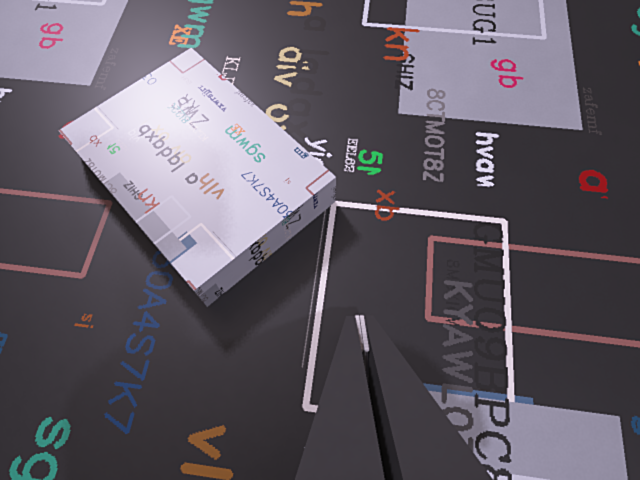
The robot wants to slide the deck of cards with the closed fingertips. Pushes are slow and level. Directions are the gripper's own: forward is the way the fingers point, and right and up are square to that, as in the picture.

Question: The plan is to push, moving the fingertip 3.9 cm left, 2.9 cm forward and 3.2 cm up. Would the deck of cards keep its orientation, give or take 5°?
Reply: Yes
